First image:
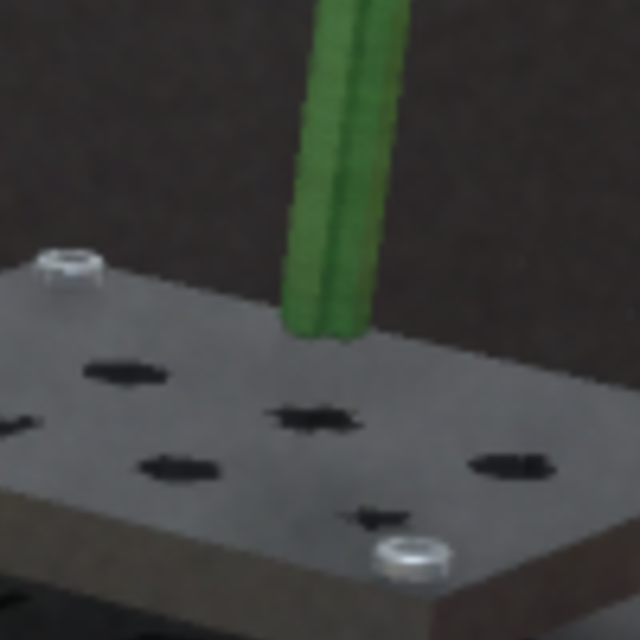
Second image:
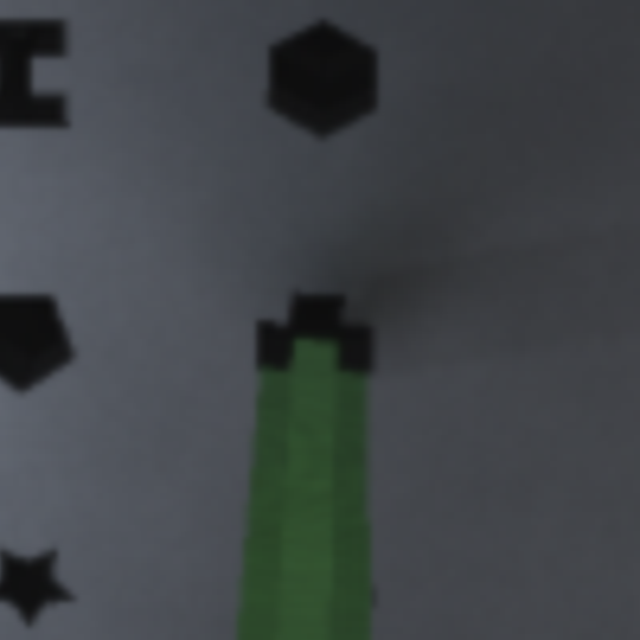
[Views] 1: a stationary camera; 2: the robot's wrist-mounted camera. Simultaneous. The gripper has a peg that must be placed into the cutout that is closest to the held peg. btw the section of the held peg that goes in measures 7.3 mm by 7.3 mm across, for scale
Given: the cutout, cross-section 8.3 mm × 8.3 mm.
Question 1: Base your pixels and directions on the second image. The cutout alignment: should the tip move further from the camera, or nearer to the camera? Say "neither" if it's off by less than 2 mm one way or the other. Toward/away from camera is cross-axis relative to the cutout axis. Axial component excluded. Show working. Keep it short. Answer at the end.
The second image: tip at [313, 387], cutout at [315, 348]
The first image: tip at [322, 331], cutout at [315, 419]
Let g be the gap along the axis, d the offset away from the second image's camera, and s the offset to the right in the second image
s ≈ 0.0 mm
In the second image it looks 2.7 mm out along the axis: 0.36 g + 0.93 d = 2.7
In the first image it looks 7.5 mm out along the axis: 0.96 g - 0.15 d + 0.23 s = 7.5
Solving: g = 7.8 mm, d = -0.1 mm
Answer: neither
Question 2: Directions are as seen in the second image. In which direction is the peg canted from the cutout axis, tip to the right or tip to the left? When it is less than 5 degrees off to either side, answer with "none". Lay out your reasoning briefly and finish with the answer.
Tip at [313, 387]
30 mm back along its center line: [304, 606]
If it were straight, that would be at [300, 589]
The difference has a component of 5.5 px to the right
At about 17.71 px/mm, that's 5.5 / 17.71 = 0.3 mm
Its rear end leans asin(0.3 / 30) = 1° that way, so its tip points to the left
Answer: none
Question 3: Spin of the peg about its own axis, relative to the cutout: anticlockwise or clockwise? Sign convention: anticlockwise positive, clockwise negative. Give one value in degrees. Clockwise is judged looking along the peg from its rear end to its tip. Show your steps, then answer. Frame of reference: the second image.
Across its tip, its midline runs from [266, 385] to [360, 389]
Matched to the cutout, that would run from [266, 385] to [360, 388]
So it's rolled about 1° clockwise
Answer: -1
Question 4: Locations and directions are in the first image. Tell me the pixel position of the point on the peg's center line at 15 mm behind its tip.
[343, 162]
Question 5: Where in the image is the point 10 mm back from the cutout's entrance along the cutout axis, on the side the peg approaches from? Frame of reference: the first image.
[325, 307]
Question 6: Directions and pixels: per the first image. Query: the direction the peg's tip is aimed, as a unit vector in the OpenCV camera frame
[-0.06, 0.91, 0.41]
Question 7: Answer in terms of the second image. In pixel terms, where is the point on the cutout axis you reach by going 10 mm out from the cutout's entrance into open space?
[312, 402]
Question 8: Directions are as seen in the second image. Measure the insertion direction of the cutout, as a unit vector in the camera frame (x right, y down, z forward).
[0.07, -0.52, 0.85]
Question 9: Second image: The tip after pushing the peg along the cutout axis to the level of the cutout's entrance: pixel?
[315, 345]
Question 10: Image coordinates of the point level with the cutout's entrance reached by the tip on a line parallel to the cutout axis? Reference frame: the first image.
[314, 419]
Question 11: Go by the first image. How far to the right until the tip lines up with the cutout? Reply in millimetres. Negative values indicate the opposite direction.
0.1
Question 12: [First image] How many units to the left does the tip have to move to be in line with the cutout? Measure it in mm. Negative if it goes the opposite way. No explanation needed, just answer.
-0.1
